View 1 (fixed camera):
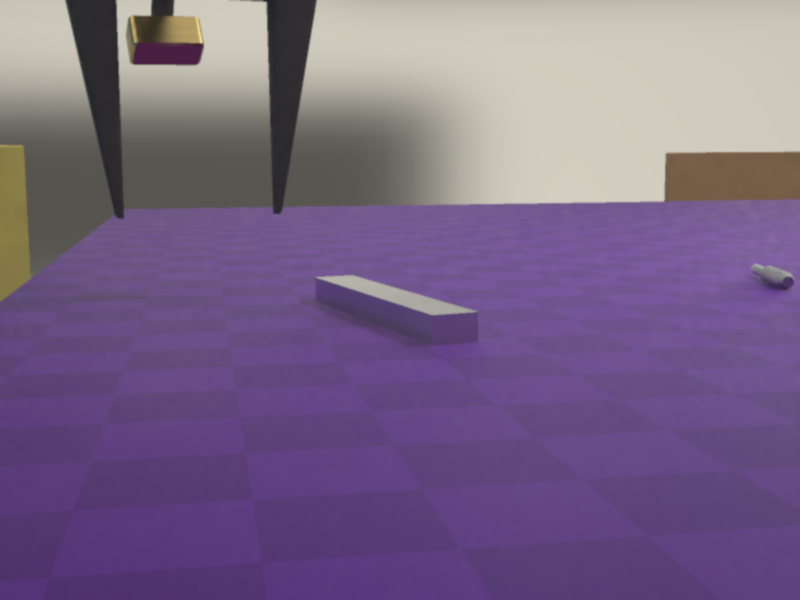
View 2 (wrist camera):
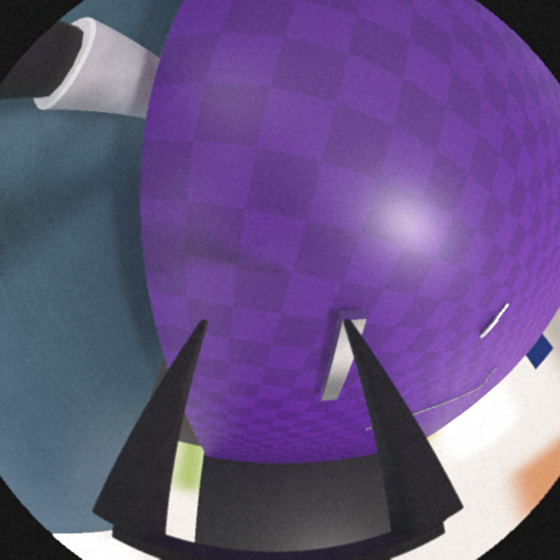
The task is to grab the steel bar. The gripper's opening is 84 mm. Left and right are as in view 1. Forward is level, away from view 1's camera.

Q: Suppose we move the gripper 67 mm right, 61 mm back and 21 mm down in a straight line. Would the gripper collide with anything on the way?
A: No
